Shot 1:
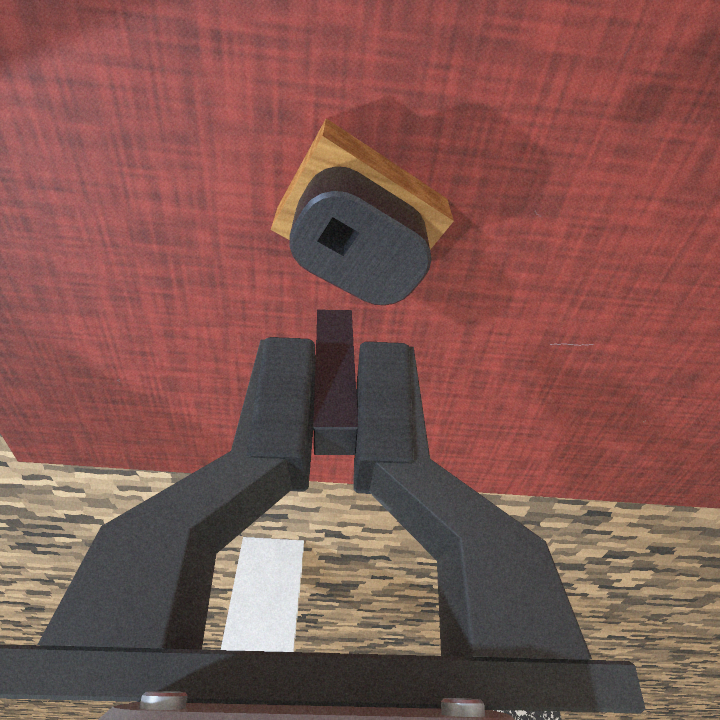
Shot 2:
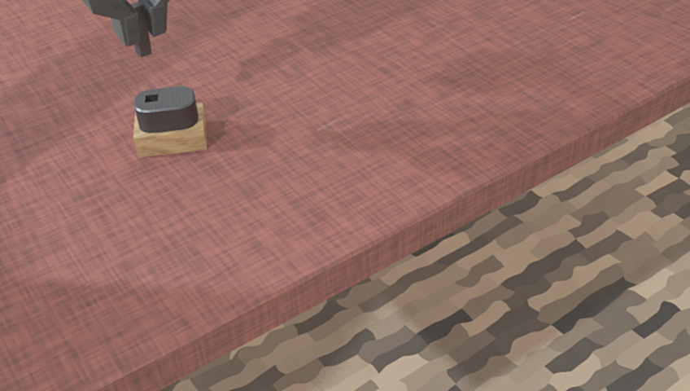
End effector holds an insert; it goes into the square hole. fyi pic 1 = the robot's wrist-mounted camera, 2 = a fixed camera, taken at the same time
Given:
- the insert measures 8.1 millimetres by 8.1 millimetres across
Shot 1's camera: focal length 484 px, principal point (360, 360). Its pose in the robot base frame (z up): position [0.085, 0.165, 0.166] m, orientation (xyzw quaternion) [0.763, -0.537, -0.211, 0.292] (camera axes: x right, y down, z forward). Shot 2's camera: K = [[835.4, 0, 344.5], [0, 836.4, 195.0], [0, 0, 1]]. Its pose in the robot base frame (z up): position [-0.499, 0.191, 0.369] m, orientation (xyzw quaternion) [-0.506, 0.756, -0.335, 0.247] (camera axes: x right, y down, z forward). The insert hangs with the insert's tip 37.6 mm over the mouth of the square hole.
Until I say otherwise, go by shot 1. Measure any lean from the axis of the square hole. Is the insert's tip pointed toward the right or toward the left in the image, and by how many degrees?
Toward the left, 3°
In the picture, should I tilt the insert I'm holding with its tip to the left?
No
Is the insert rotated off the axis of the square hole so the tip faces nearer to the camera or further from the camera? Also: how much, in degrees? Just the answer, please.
1° further
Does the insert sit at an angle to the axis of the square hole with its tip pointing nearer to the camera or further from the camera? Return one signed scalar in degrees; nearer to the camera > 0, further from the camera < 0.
-1
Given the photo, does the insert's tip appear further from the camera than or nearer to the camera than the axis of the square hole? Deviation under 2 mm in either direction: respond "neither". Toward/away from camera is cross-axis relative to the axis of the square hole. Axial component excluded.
further
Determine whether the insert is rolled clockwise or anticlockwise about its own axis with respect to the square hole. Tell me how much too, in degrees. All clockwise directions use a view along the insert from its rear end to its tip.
29° anticlockwise
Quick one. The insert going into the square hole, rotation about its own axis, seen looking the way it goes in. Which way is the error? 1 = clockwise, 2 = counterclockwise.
2
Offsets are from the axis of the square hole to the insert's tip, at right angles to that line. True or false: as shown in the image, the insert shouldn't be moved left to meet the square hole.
False
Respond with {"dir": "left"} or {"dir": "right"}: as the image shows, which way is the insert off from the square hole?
{"dir": "right"}
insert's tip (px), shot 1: (334, 322)
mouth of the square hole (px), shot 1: (338, 237)
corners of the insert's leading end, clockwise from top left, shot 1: (317, 308), (351, 309), (350, 336), (317, 335)
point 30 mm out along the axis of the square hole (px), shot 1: (333, 295)
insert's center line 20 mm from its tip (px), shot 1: (334, 381)
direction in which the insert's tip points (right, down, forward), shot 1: [-0.05, -0.67, 0.74]
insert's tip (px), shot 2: (144, 53)
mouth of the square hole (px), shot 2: (151, 98)
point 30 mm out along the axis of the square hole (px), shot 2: (143, 62)
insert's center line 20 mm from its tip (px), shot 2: (139, 27)
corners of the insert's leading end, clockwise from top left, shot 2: (135, 53), (146, 49), (152, 54), (141, 57)
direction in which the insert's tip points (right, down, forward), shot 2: [0.00, 0.78, 0.62]
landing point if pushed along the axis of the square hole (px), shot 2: (154, 99)
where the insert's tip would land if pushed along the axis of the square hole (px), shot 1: (340, 245)
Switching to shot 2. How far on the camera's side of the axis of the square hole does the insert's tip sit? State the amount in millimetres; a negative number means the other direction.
2
